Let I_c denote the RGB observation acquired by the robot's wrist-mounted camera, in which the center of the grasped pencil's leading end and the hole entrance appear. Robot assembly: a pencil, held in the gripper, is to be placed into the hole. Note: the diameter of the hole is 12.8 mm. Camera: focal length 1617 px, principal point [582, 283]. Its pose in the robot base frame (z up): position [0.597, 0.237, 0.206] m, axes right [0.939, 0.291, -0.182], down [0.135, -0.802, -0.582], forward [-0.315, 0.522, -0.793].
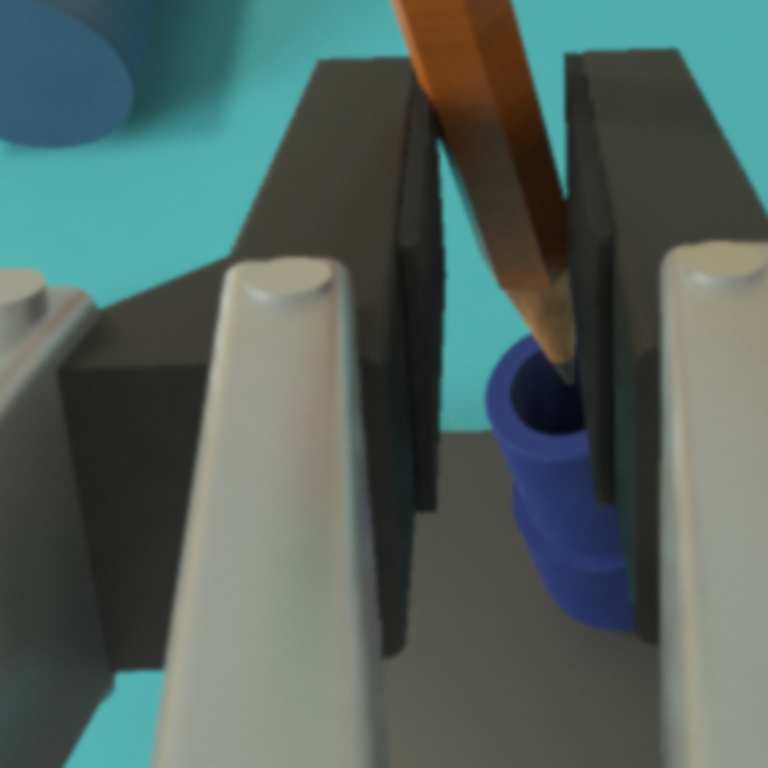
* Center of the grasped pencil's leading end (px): [570, 380]
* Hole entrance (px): [564, 387]
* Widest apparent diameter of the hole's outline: 111 px
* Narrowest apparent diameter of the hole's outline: 92 px
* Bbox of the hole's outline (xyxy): [510, 341, 619, 435]
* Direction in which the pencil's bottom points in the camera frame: [0.16, 0.59, 0.79]
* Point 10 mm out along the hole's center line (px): [547, 339]
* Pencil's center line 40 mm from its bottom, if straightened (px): [473, 105]
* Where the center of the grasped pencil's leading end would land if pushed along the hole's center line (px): [611, 496]

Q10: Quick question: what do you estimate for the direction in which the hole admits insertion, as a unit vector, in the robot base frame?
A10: [0.00, 0.00, -1.00]

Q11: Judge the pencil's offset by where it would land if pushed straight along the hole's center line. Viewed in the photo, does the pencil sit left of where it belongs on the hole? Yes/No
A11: No

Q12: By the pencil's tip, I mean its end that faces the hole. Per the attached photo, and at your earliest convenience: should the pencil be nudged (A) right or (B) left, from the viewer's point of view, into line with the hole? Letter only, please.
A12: B

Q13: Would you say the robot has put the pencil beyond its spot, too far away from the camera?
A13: No

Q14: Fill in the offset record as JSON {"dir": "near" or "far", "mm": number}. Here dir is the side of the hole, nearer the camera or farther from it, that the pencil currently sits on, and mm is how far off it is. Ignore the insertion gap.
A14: {"dir": "near", "mm": 15.6}

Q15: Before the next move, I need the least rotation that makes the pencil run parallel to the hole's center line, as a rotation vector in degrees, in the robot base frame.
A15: [0, -1, 0]

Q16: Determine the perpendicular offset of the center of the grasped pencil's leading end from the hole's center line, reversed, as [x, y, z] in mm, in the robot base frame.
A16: [-9.4, 12.5, 0.0]
